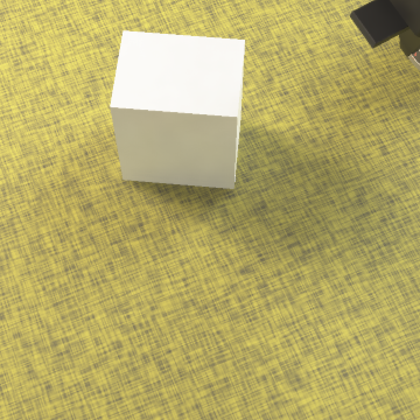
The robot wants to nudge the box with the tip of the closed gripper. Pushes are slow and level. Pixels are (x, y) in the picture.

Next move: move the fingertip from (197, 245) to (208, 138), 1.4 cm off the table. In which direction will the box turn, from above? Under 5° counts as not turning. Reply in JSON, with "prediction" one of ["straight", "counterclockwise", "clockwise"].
{"prediction": "counterclockwise"}
